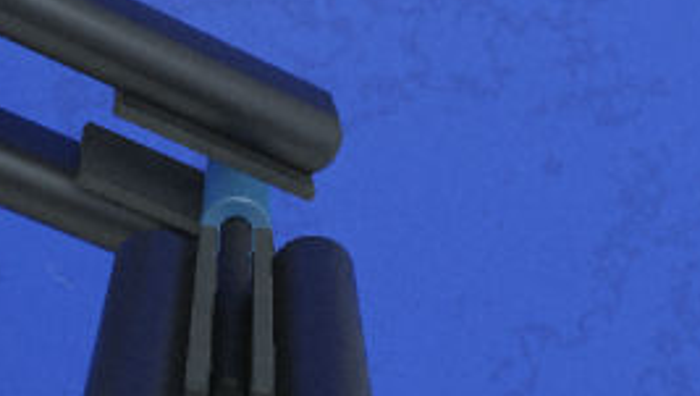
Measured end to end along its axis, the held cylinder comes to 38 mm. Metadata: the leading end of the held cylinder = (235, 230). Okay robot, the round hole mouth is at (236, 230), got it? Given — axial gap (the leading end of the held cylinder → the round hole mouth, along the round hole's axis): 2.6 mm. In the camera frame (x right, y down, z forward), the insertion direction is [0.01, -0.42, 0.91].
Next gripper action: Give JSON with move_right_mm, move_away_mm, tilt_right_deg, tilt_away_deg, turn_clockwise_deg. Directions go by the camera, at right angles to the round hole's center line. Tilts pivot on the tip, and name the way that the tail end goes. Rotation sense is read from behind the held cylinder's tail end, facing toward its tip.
{"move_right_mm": 0.1, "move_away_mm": 1.3, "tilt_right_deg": 0, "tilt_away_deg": 0, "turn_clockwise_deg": 0}
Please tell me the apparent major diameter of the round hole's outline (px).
33 px
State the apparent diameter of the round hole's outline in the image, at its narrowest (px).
29 px
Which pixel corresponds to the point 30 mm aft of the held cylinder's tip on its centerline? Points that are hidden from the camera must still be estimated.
(230, 354)
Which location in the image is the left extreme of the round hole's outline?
(219, 229)
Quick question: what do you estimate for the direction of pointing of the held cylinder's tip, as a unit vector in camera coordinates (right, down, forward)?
[0.01, -0.42, 0.91]
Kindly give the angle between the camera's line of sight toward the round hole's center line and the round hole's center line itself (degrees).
28°
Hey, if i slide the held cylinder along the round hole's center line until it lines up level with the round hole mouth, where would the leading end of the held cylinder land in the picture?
(235, 222)
